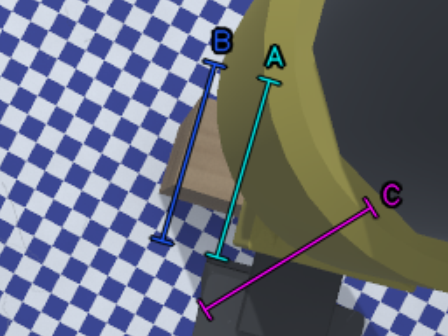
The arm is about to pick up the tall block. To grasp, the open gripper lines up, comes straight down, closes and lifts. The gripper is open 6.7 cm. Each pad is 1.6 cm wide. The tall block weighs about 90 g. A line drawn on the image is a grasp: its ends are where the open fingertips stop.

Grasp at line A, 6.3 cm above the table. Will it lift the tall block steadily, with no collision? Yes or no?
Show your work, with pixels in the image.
Open fingertips: (217, 257) and (269, 80)
Way in: clear.
The fingers overlap it by 4.1 cm from their tips.
Width at the pads: 2.9 cm
Once gripped, the pads press on it head-on.
Weight: about 90 g
Center of mass: (237, 170), 0.1 cm horizontally from the middle of where it's gripped
The pads can hold that.
Answer: Yes
